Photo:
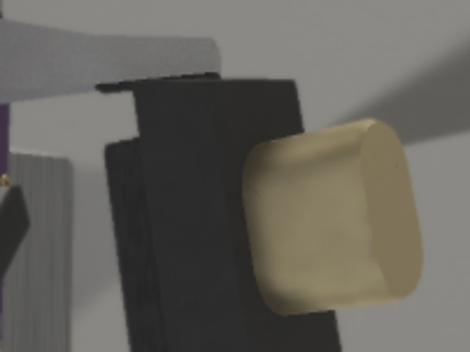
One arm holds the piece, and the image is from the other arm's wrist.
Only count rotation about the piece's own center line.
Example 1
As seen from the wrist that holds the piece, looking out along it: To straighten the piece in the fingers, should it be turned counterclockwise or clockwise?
Counterclockwise
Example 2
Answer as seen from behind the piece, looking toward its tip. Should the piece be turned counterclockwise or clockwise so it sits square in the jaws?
Counterclockwise
